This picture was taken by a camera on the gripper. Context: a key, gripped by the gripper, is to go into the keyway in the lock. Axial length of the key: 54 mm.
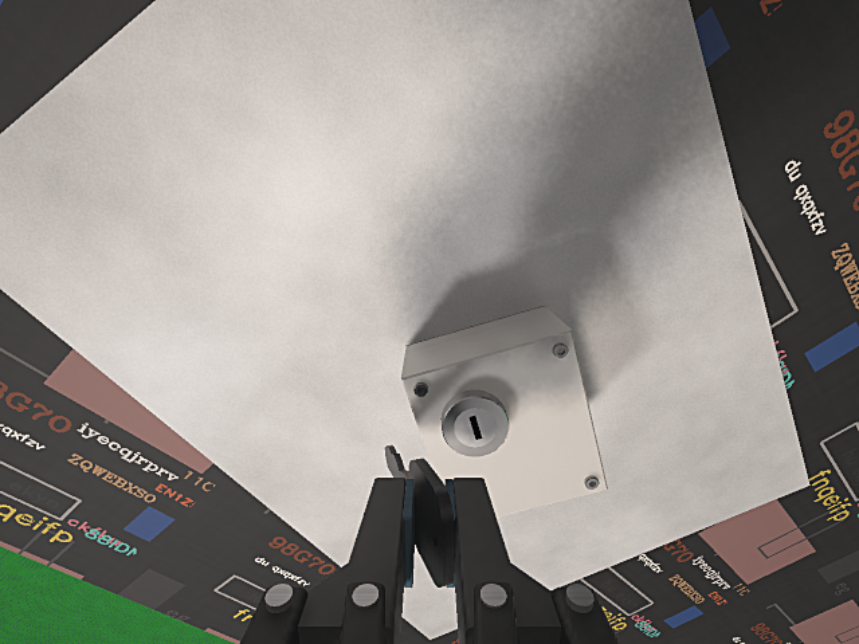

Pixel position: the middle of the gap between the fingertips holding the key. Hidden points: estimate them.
[429, 510]

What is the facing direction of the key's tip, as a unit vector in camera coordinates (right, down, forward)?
[-0.34, -0.13, 0.93]

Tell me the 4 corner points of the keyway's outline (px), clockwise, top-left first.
[468, 417], [475, 415], [482, 438], [475, 440]

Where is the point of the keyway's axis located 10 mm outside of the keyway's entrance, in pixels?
[478, 443]

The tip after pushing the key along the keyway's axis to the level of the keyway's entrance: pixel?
[388, 448]

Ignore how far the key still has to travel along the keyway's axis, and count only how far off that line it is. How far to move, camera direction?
7 mm toward the camera.

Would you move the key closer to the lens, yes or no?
Yes

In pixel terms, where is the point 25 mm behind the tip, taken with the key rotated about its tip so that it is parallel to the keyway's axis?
[379, 499]

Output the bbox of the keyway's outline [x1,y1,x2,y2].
[468, 415, 482, 440]

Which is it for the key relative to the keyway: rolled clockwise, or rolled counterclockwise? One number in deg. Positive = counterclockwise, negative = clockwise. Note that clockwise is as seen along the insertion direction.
-17

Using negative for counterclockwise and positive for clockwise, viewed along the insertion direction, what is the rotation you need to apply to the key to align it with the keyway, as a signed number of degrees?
-17°

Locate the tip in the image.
[387, 450]

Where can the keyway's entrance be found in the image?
[475, 427]

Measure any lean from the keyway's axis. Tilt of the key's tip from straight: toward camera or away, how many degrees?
Away, 7°

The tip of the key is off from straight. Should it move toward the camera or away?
toward
